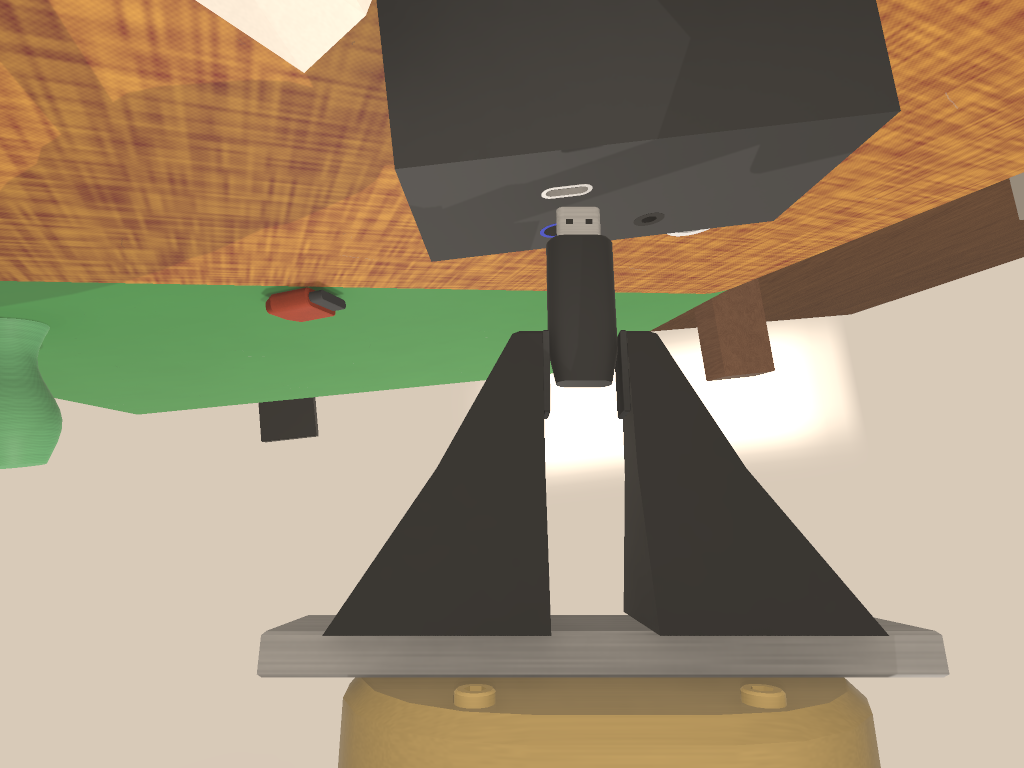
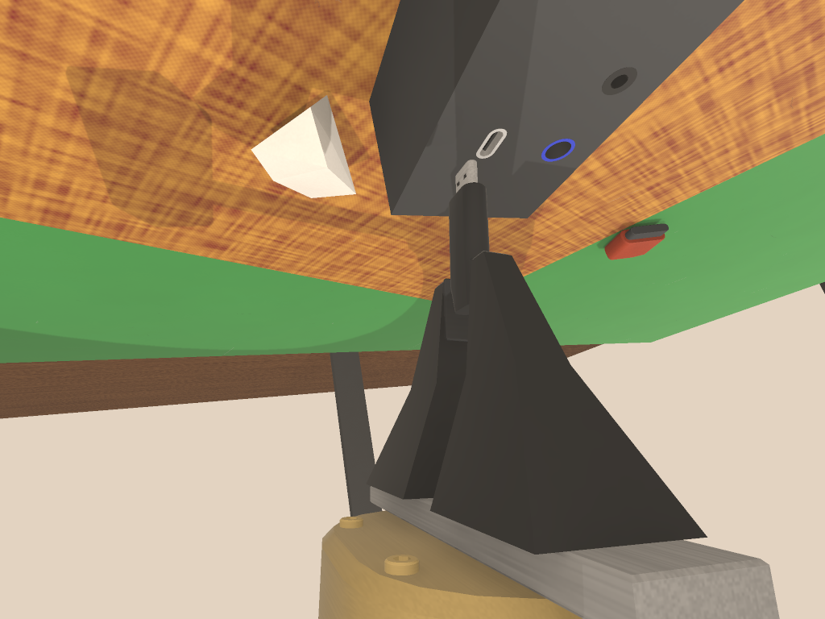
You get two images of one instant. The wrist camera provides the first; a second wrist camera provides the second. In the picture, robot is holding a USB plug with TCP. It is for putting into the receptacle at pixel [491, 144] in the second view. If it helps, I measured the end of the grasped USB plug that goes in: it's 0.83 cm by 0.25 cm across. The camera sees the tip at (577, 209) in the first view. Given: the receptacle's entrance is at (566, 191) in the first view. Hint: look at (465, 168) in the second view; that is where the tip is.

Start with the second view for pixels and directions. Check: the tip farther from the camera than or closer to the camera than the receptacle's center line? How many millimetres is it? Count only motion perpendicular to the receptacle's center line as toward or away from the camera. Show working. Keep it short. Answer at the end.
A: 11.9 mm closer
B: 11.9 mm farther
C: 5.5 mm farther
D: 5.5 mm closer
The second view: tip at (465, 168), receptacle at (491, 144)
The first view: tip at (577, 209), receptacle at (566, 191)
Let g be the gap along the axis, d the offset away from the second view's camera, and s the offset to the right in the second view
s ≈ -7.4 mm
In the second view it looks 3.2 mm out along the axis: 0.81 g + 0.59 d + 0.02 s = 3.2
In the first view it looks 1.6 mm across the axis (right is positive): -0.89 d + 0.45 s = 1.6
Solving: g = 8.2 mm, d = -5.5 mm
So: D
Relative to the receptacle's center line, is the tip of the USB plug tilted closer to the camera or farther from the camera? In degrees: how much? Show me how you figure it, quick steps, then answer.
Tip at (465, 168)
20 mm back along its center line: (468, 246)
If it were straight, that would be at (485, 242)
The difference has a component of 0.5 px farther from the camera
At about 1.92 px/mm, that's 0.5 / 1.92 = 0.3 mm
Its rear end leans asin(0.3 / 20) = 1° that way, so its tip points closer to the camera
So: closer, 1 degree
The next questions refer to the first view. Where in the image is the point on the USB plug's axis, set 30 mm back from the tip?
(583, 358)
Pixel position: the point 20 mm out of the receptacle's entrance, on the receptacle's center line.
(580, 283)
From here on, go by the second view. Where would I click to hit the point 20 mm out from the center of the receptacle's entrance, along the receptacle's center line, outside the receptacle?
(511, 212)
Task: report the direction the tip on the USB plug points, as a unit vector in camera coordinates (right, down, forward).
[0.00, -0.96, 0.27]
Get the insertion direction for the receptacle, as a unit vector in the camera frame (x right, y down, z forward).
[-0.18, -0.93, 0.33]
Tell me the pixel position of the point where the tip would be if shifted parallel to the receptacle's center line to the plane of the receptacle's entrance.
(458, 141)
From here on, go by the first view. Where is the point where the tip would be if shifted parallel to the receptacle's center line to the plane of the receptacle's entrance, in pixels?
(571, 169)
